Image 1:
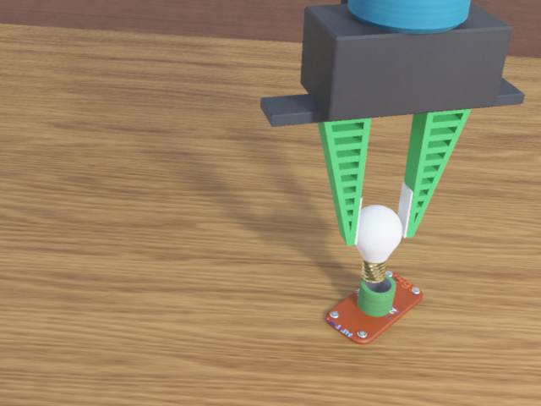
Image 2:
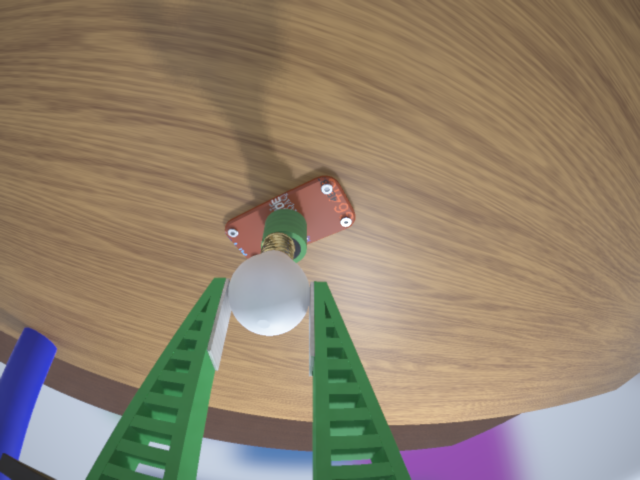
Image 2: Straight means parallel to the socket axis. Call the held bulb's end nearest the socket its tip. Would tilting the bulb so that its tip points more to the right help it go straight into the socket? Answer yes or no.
no
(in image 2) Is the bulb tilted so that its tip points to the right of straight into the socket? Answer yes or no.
yes
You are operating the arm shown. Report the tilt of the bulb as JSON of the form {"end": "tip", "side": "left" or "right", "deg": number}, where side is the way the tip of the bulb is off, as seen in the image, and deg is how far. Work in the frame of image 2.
{"end": "tip", "side": "right", "deg": 3}
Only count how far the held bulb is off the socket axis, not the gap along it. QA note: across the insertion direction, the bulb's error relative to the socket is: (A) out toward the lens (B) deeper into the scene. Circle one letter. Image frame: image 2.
A
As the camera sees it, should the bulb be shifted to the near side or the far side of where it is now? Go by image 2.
the far side
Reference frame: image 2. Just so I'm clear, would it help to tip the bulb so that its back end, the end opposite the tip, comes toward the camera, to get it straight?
No
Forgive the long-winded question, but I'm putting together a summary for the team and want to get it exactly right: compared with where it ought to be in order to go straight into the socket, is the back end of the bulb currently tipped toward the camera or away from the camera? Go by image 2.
Toward
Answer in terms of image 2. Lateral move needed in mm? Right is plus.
2 mm
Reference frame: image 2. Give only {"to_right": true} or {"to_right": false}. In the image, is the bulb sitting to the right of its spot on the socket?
{"to_right": false}
